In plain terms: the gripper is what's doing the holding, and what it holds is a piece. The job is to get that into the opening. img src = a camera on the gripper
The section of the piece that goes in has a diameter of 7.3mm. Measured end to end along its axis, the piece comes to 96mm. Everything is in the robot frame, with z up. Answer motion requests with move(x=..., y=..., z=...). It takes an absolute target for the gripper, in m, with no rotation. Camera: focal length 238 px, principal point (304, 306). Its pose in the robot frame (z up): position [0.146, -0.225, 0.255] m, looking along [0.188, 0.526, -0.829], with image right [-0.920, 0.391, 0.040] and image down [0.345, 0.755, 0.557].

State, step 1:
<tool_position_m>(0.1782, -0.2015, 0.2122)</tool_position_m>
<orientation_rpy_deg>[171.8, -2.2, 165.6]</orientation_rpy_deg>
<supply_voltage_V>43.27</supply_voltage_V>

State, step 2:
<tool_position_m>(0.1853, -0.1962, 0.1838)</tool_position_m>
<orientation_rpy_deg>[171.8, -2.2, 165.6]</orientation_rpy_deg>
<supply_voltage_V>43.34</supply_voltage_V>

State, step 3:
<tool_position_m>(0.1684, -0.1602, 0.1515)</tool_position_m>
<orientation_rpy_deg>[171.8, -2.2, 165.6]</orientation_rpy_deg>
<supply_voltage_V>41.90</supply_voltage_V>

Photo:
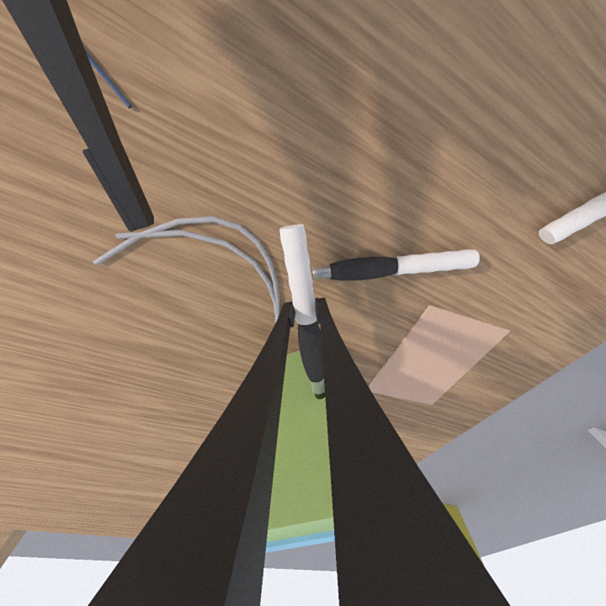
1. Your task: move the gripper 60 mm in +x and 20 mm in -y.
move(x=0.2284, y=-0.1802, z=0.1515)
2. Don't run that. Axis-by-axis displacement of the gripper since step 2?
(-0.0169, 0.0360, -0.0323)
